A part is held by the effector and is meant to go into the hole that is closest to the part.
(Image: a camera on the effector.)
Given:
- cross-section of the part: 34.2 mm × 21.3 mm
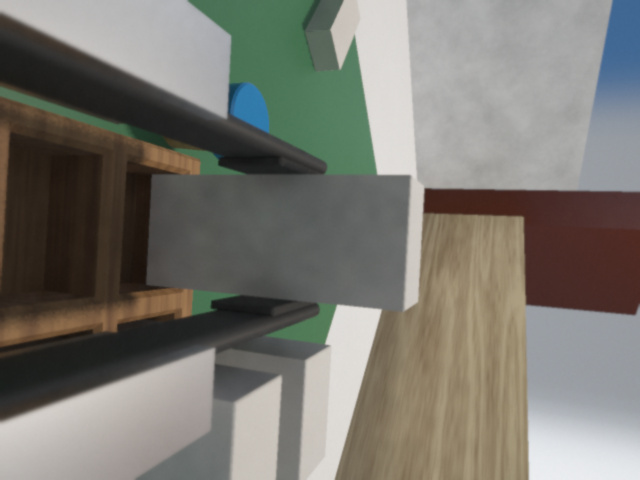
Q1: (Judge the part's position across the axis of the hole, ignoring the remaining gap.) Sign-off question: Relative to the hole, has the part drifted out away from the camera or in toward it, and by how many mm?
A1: Out away from the camera, 2.7 mm
